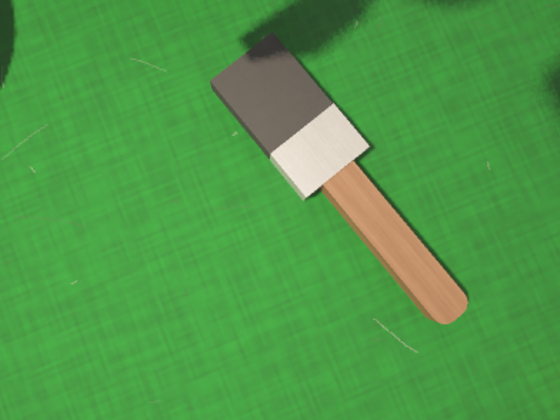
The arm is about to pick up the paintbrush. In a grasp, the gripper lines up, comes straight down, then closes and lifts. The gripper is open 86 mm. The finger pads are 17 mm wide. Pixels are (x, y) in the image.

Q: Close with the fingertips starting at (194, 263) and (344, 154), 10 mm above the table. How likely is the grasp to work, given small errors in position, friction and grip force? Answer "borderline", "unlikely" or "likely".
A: unlikely
